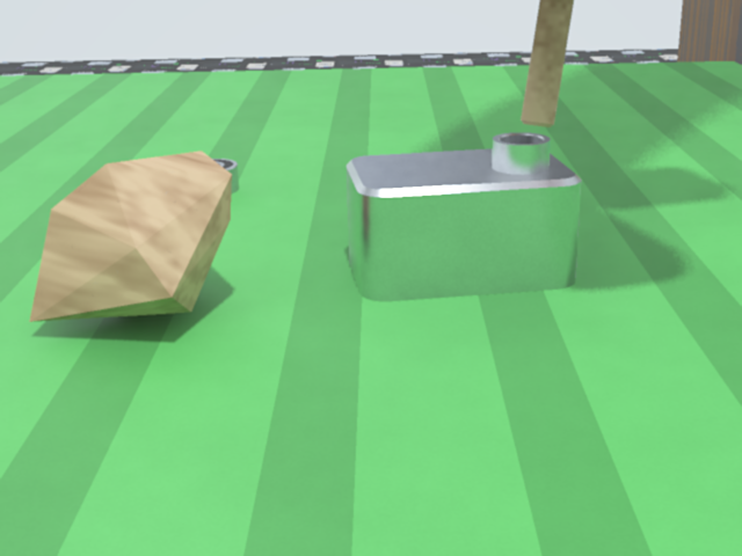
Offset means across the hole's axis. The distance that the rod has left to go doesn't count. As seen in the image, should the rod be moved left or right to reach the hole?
Left
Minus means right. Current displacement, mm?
-4.4 mm
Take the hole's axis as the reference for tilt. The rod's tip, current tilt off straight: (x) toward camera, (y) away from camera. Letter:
x
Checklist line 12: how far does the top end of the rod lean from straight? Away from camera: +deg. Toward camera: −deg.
12°
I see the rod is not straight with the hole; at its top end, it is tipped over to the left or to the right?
It is tipped to the right.
